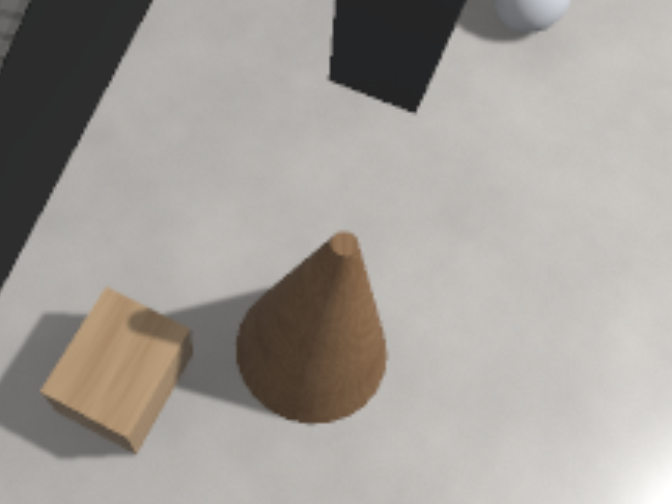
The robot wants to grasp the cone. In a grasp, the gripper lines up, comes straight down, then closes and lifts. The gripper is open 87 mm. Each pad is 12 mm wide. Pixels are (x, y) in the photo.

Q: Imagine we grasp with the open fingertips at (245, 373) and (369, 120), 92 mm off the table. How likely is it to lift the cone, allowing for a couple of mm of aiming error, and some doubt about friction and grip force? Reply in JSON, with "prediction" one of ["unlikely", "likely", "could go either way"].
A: {"prediction": "unlikely"}
